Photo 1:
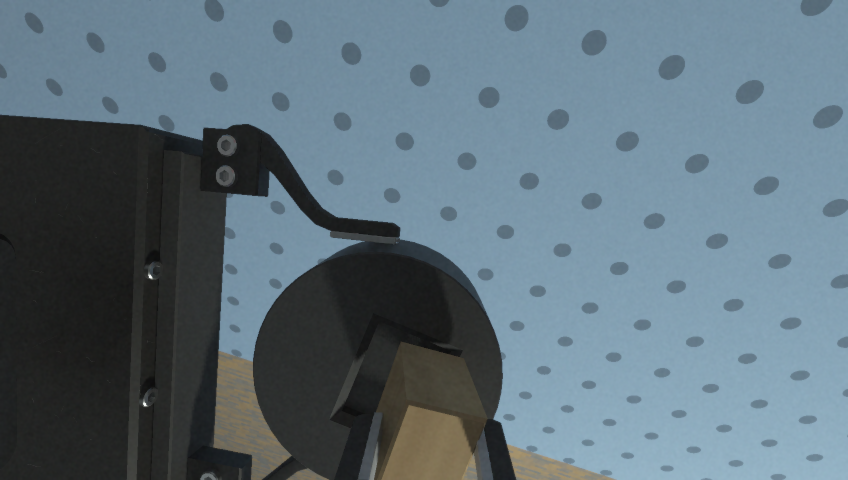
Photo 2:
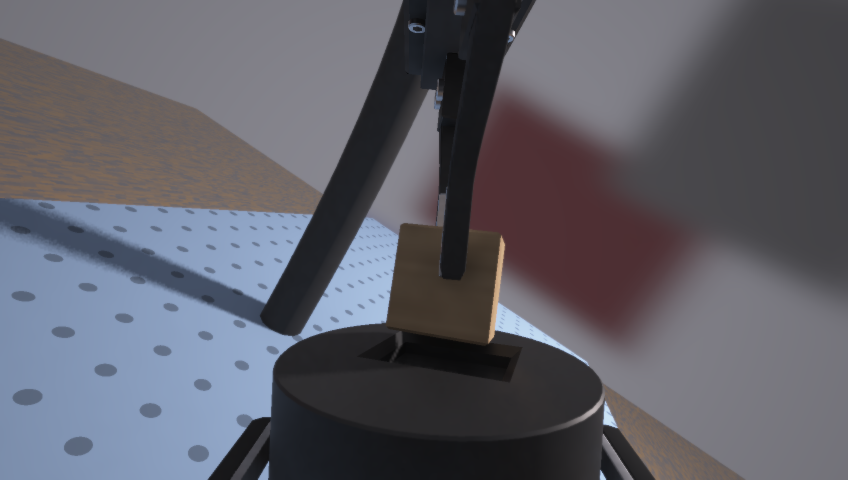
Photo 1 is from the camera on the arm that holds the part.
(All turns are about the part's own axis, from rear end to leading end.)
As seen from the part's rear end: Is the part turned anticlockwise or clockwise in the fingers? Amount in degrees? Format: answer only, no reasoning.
18° clockwise

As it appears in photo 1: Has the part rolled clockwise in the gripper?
Yes
